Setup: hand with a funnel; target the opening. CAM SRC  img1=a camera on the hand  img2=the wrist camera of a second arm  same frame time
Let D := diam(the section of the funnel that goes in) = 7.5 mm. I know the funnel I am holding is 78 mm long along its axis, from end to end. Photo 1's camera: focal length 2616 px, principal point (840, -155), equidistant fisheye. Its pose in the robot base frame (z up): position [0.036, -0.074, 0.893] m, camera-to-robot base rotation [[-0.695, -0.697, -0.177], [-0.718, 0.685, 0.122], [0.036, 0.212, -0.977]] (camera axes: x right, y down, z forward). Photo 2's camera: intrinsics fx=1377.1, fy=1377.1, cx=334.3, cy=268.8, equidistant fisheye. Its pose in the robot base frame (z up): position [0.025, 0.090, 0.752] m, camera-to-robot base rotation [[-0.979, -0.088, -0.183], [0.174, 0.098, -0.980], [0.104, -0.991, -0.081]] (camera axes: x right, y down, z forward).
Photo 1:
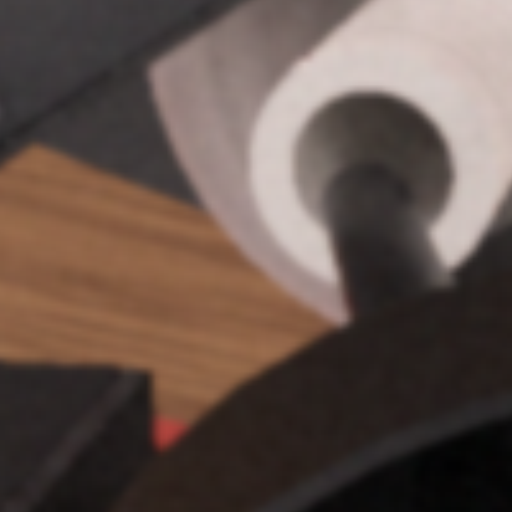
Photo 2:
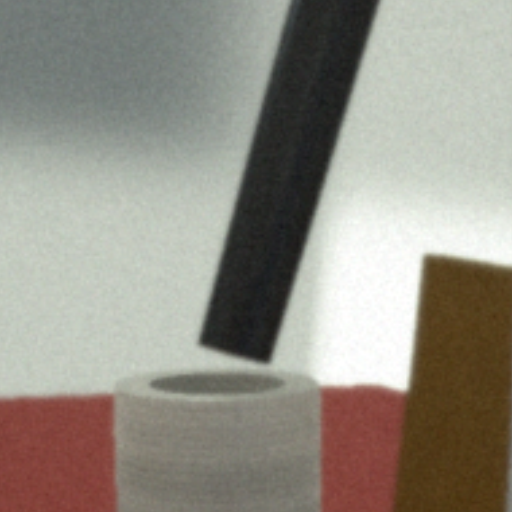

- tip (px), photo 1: (366, 205)
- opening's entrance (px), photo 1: (372, 170)
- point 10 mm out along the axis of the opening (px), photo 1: (340, 210)
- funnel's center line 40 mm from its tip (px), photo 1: (470, 483)
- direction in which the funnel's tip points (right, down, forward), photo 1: [-0.30, -0.22, 0.93]
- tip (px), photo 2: (233, 355)
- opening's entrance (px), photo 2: (217, 383)
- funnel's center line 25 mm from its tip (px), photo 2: (318, 58)
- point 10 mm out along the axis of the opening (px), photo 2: (215, 258)
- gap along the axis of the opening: 2.4 mm
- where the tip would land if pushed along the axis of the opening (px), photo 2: (233, 385)
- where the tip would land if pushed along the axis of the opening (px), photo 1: (373, 196)
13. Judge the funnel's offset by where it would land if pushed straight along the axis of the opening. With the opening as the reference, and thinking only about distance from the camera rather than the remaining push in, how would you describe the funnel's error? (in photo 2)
Closer to the camera than the target
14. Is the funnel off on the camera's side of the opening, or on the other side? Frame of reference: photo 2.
the camera's side
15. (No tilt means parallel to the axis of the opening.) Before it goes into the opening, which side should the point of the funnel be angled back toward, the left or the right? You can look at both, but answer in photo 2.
It should be angled back toward the right.
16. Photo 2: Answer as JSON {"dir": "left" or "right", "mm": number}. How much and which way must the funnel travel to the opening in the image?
{"dir": "left", "mm": 1.3}
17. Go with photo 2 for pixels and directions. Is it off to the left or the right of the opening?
right
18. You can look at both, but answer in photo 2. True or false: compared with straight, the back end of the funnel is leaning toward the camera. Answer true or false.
false
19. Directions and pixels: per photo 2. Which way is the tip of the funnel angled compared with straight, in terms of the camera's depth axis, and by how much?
Toward the camera, 11°
